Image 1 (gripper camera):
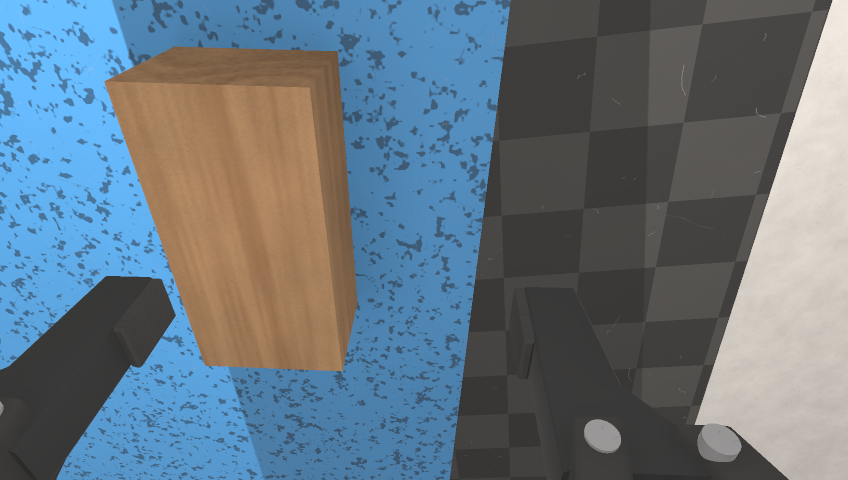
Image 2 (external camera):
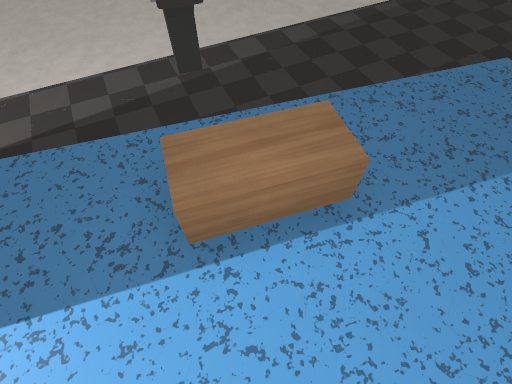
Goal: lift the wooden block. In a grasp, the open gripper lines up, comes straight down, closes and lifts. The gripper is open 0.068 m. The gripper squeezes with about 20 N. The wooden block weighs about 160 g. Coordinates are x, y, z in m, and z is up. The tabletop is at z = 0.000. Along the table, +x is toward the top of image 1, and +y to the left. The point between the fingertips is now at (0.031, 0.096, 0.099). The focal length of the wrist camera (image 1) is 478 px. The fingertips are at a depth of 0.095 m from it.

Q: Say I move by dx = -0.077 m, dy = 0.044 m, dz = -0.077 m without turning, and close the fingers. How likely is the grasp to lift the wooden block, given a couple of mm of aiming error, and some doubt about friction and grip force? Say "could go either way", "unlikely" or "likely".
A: likely

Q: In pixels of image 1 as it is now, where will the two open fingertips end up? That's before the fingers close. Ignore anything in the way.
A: (207, 311) and (366, 315)

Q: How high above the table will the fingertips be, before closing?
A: 0.022 m

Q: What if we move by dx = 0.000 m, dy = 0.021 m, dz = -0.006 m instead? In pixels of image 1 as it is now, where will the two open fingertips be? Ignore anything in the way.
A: (86, 276) and (408, 285)

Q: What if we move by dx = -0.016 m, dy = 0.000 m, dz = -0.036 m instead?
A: (247, 253) and (490, 259)

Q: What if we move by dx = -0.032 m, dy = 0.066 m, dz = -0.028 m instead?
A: (25, 311) and (257, 318)

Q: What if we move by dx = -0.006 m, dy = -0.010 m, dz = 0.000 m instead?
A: (226, 321) and (556, 330)

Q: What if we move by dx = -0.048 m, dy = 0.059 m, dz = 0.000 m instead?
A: (0, 432) and (260, 441)

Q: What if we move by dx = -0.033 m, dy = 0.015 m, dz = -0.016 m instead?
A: (179, 349) and (432, 357)

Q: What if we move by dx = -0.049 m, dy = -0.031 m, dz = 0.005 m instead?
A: (344, 462) and (620, 472)
